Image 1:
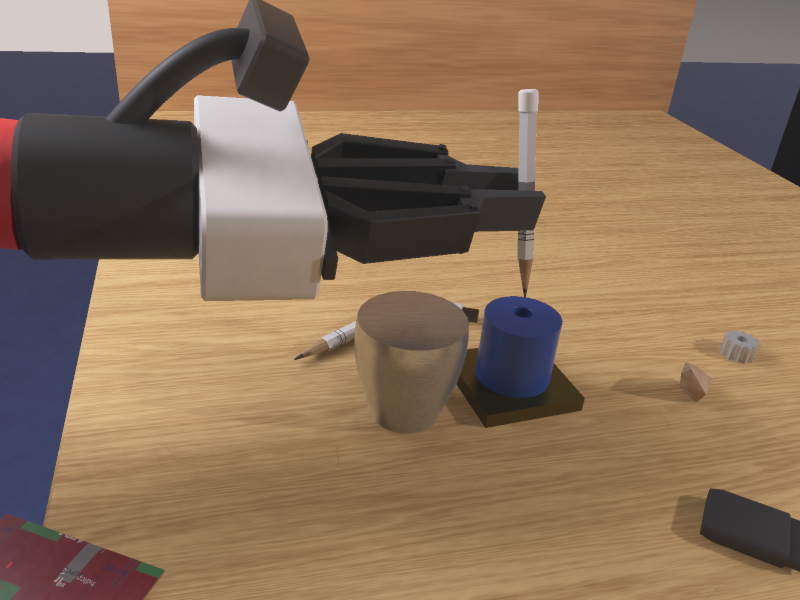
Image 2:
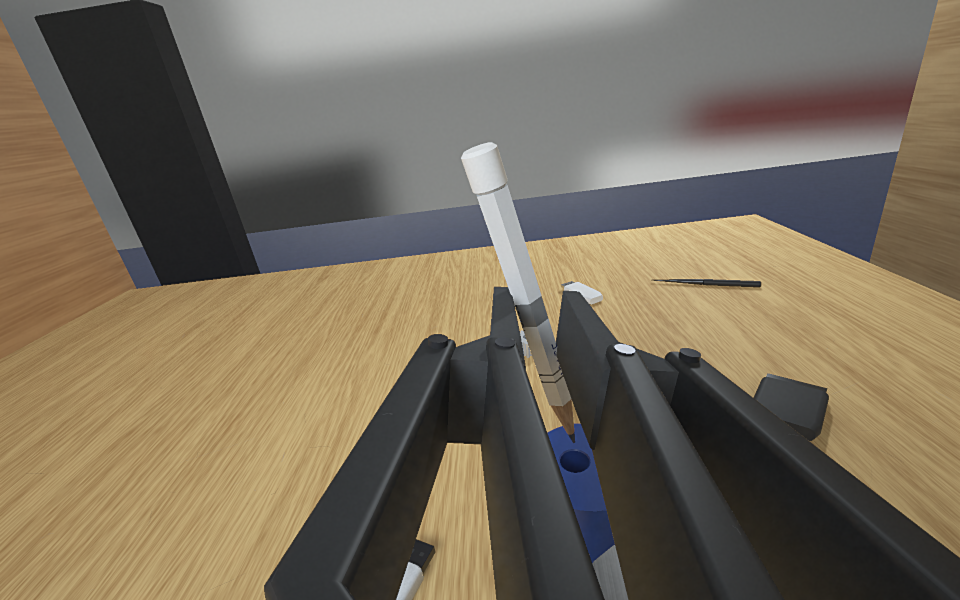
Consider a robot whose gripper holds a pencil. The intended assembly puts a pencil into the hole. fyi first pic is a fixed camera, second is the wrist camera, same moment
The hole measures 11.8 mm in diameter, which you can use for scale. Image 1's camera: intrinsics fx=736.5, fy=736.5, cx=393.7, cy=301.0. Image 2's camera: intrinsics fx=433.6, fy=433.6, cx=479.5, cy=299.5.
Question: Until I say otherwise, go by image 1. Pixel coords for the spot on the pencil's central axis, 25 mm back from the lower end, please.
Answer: (525, 256)
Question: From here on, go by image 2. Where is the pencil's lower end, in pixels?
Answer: (574, 442)
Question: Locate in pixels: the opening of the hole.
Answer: (574, 460)
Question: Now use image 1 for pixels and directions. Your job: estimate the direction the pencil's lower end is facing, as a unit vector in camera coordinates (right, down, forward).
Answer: [0.05, 0.94, 0.35]
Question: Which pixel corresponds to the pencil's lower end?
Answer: (524, 297)
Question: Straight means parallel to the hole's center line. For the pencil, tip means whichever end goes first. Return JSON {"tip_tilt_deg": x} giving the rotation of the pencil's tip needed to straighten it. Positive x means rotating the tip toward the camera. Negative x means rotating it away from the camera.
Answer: {"tip_tilt_deg": -8}
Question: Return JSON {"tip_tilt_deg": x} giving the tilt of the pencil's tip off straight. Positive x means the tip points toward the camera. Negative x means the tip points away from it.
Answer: {"tip_tilt_deg": 8}
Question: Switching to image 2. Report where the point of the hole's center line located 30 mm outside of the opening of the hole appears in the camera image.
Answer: (571, 401)
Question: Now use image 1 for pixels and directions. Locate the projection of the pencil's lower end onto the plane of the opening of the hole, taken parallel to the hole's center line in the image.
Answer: (522, 312)
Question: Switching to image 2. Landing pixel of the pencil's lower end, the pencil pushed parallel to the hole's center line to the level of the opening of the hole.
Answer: (574, 461)
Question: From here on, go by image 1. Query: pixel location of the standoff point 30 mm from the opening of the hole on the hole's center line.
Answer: (530, 267)
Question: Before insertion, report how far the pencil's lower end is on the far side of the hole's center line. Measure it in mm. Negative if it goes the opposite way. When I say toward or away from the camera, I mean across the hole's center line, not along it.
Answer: -0.2
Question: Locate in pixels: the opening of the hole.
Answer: (522, 311)
